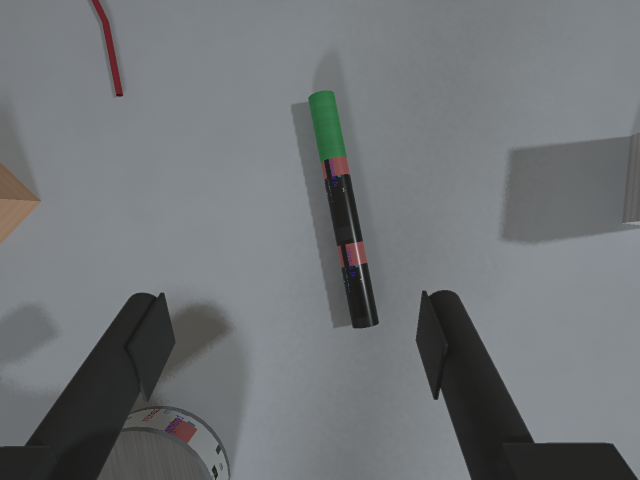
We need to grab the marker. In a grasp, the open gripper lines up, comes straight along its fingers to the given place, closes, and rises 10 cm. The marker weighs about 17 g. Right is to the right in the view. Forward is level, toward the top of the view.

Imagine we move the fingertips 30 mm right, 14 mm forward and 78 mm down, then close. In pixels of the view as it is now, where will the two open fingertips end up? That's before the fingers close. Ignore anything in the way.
(278, 270) and (438, 269)

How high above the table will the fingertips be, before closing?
26 mm

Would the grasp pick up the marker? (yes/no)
no
